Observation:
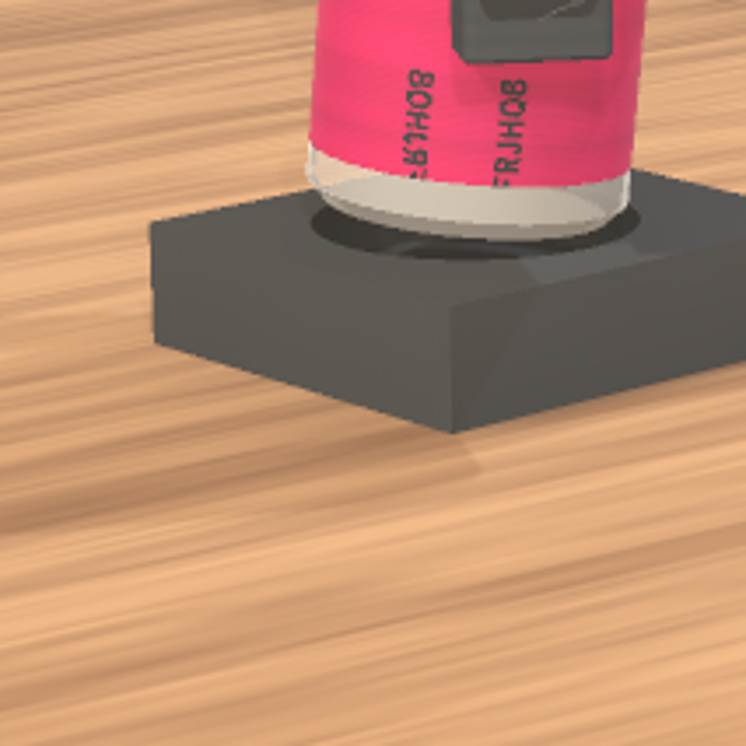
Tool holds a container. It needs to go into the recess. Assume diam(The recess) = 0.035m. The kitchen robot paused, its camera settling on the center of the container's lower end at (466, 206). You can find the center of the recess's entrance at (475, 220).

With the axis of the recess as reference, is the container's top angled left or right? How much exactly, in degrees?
5° right
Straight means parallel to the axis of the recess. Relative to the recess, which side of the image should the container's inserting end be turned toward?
Right
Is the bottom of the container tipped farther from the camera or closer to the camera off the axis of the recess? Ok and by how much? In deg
1° closer
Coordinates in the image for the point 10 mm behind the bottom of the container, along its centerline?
(473, 111)
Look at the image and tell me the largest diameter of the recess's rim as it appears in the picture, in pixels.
330
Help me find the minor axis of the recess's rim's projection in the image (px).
78
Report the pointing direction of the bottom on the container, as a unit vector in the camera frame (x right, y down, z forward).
[-0.08, 0.92, 0.39]
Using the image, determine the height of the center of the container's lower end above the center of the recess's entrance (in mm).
1.6
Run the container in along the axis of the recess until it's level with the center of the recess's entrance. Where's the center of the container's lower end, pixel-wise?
(466, 220)
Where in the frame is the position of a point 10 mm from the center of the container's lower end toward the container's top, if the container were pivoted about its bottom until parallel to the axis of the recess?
(464, 111)
